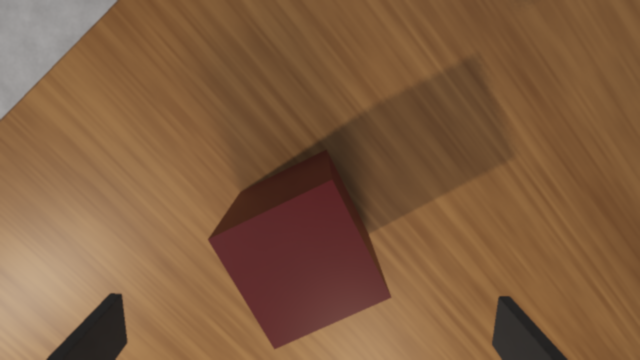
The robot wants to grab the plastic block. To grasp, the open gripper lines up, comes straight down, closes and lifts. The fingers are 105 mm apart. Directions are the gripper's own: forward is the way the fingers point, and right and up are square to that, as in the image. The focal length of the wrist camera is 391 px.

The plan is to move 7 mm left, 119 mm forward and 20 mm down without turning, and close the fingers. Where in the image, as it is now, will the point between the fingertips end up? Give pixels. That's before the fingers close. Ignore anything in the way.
(301, 231)

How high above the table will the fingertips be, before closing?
36 mm

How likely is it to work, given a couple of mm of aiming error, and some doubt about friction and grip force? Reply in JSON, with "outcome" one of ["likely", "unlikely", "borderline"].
{"outcome": "likely"}
